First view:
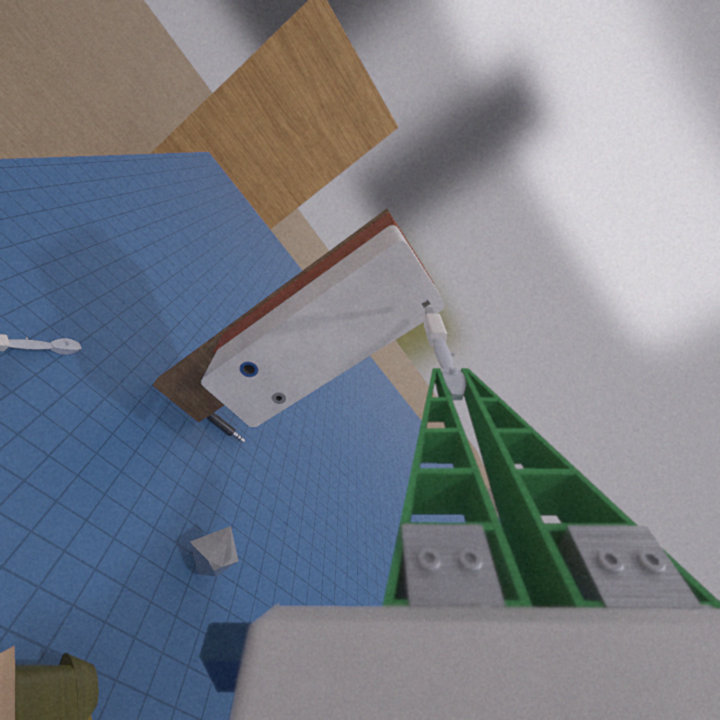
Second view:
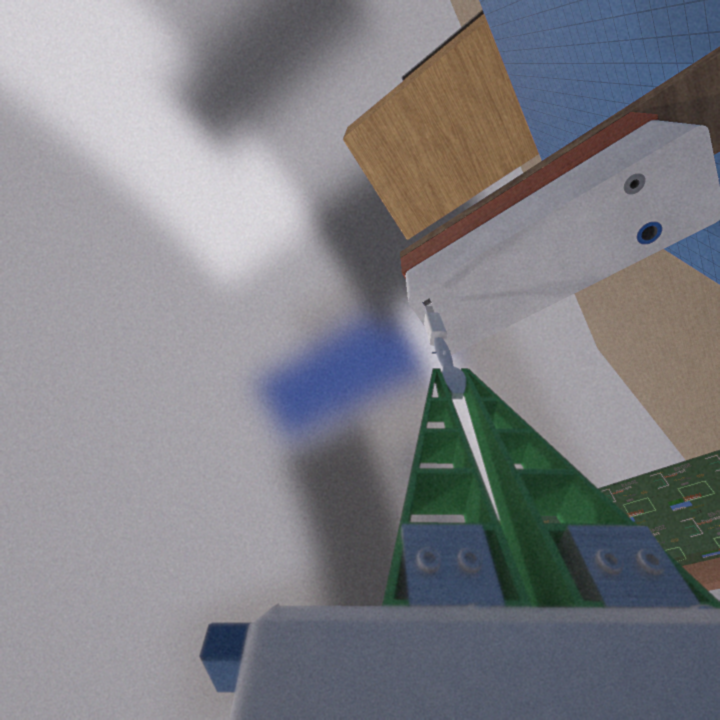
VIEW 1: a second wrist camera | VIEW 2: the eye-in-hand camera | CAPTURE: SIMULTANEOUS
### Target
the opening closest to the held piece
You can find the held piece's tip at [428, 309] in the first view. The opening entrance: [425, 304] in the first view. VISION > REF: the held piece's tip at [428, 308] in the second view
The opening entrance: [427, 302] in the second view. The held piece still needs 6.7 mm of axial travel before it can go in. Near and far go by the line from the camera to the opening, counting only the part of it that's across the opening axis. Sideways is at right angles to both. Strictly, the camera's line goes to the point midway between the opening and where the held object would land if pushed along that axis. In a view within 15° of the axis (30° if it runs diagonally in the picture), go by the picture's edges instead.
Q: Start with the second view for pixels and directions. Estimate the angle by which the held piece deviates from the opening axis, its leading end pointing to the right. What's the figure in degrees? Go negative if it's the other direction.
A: -3
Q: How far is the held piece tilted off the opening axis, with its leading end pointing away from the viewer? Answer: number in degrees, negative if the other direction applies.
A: 1
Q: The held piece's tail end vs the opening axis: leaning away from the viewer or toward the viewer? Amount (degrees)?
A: toward, 1°
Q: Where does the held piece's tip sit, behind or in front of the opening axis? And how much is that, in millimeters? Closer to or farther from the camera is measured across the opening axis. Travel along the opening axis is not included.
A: 0 mm
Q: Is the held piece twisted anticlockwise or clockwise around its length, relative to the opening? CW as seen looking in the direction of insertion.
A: clockwise
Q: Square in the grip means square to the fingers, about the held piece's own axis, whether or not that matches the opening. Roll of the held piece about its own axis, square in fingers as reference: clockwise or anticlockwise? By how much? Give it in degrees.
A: Hard to tell from this view: probably between 9° clockwise and 27° anticlockwise. A closer look or another angle would help.
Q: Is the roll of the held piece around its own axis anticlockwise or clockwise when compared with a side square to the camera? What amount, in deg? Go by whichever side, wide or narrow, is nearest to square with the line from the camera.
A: Hard to tell from this view: probably between 53° clockwise and 17° clockwise. I'd look again from closer, or from another side.
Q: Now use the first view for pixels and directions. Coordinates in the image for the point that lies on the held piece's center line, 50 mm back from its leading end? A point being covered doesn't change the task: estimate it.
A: [445, 361]
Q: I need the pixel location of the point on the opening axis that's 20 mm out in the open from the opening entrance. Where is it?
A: [433, 320]
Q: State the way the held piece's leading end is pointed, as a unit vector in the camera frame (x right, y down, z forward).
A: [0.00, -0.54, 0.84]
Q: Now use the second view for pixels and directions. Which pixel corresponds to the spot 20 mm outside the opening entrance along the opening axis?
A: [430, 320]
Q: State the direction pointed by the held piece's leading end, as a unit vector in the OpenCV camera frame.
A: [0.00, -0.54, 0.84]
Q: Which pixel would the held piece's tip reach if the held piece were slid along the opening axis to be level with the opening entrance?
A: [427, 302]
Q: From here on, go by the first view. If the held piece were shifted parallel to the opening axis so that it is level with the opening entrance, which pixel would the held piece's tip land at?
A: [425, 304]
